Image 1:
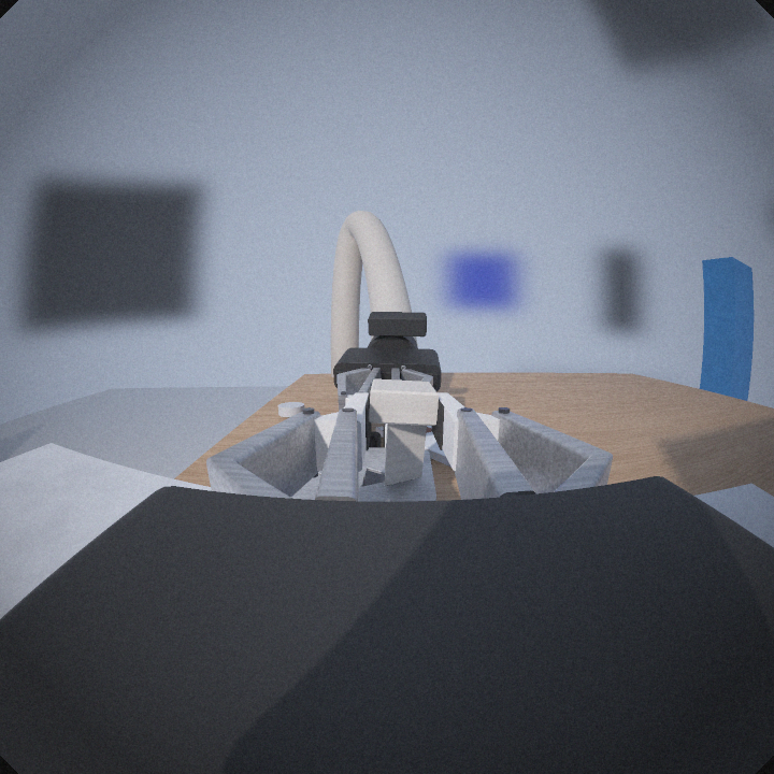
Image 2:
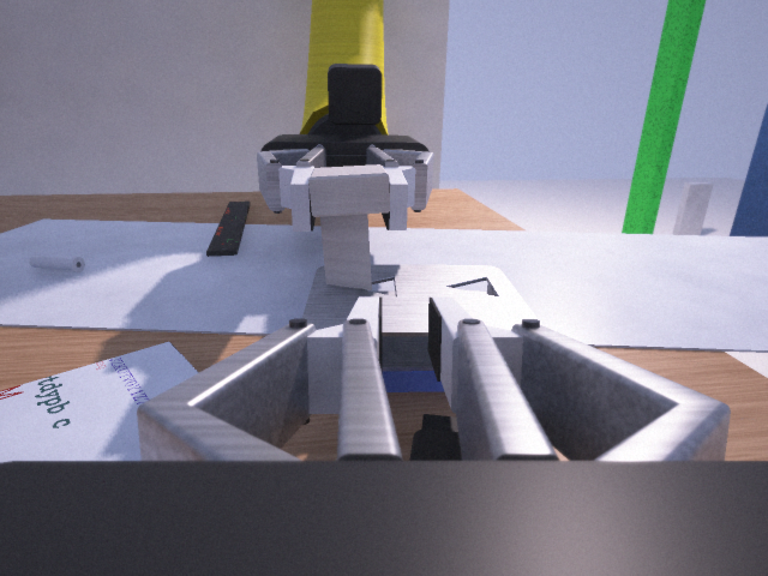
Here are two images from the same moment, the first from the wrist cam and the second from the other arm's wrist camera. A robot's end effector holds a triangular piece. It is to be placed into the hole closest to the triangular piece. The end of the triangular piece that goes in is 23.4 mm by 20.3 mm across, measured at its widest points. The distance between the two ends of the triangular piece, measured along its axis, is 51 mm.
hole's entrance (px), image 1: (377, 476)
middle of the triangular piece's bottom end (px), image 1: (397, 477)
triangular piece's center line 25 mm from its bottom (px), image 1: (400, 434)
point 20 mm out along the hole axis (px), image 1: (377, 442)
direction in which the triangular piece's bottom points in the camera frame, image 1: [-0.05, 0.98, 0.19]
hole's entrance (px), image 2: (379, 286)
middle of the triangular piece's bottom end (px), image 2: (355, 283)
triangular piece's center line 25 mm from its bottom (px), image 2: (352, 230)
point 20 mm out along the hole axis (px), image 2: (379, 244)
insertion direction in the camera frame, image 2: [-0.01, 0.93, 0.37]
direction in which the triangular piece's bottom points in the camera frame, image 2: [0.04, 0.93, 0.36]
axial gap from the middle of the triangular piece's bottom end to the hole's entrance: 0.8 mm
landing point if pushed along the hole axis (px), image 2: (355, 284)
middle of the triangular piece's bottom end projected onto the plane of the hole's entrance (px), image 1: (397, 478)
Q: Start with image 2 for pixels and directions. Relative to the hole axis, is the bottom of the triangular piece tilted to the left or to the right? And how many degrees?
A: 3° right
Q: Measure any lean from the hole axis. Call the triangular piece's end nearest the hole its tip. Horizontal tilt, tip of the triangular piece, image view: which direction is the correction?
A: Left
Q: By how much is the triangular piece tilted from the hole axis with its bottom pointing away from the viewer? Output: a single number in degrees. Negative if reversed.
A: -1
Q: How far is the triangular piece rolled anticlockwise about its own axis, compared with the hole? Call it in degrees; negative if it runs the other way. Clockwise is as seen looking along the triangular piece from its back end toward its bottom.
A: 3
